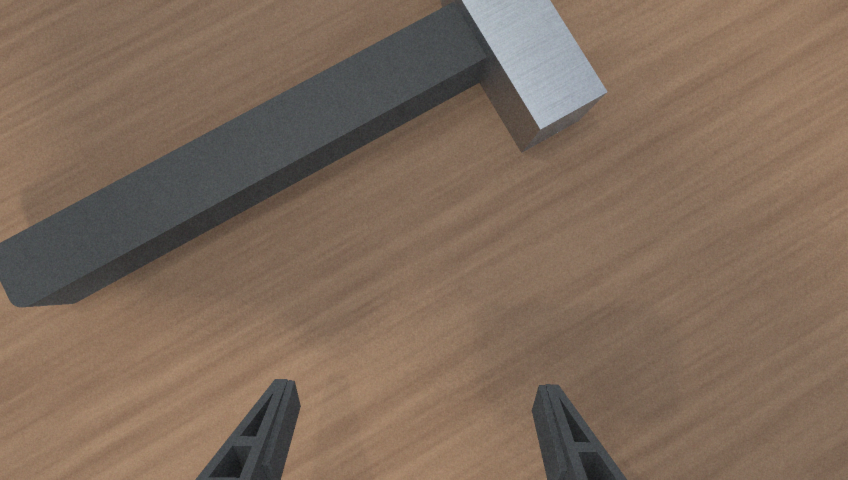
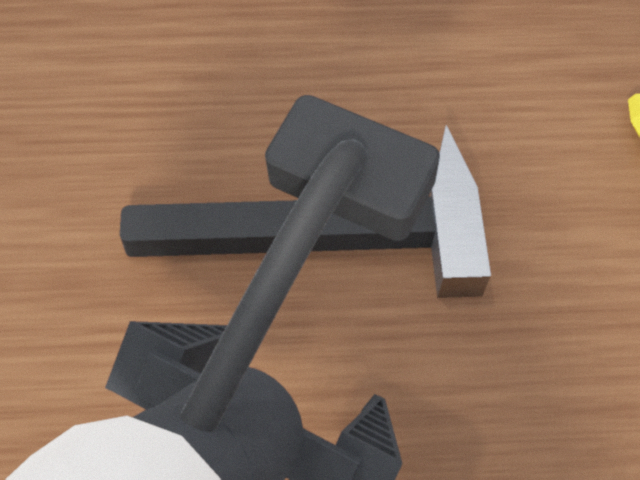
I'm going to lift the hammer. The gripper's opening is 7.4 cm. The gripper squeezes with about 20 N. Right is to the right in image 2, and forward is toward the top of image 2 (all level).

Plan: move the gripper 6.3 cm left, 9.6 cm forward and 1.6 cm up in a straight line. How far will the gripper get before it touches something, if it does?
All the way
